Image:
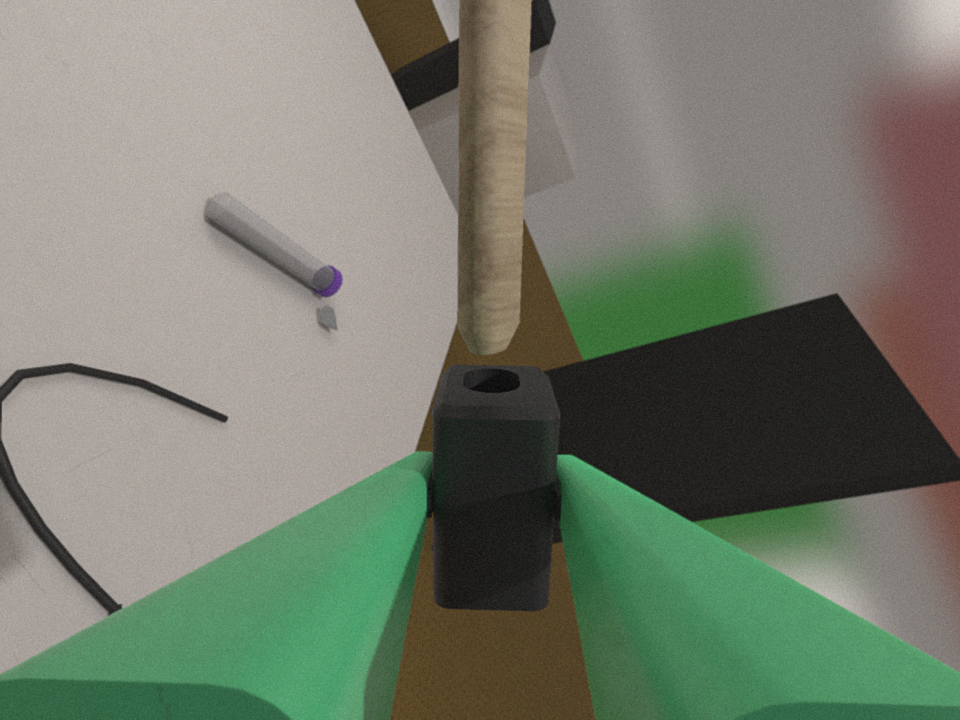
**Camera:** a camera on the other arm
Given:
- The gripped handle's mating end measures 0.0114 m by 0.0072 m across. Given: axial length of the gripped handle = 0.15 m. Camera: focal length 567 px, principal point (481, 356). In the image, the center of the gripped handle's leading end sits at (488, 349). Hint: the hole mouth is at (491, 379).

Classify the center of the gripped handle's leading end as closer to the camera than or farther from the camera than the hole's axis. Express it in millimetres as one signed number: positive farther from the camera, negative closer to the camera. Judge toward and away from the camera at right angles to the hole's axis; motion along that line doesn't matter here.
-12

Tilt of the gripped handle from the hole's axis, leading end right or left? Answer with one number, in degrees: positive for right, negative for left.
0

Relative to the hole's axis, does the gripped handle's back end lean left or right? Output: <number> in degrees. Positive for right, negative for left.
0

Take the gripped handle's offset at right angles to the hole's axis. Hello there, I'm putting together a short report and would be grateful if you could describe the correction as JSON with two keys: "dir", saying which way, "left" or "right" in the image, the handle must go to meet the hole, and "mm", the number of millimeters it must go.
{"dir": "right", "mm": 1}

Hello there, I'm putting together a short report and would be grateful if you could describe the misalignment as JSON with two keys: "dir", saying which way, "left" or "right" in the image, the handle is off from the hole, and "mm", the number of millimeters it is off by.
{"dir": "left", "mm": 1}

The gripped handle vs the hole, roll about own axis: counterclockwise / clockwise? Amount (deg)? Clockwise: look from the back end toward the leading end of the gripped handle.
36° clockwise

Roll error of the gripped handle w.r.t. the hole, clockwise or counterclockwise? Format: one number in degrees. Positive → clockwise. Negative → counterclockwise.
36
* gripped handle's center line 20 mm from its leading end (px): (491, 219)
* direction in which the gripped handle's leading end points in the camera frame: [-0.02, 0.96, 0.27]
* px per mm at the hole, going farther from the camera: 1.7
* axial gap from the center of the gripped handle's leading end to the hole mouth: 9 mm
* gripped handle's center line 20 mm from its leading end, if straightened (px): (491, 219)
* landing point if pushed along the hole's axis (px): (487, 402)
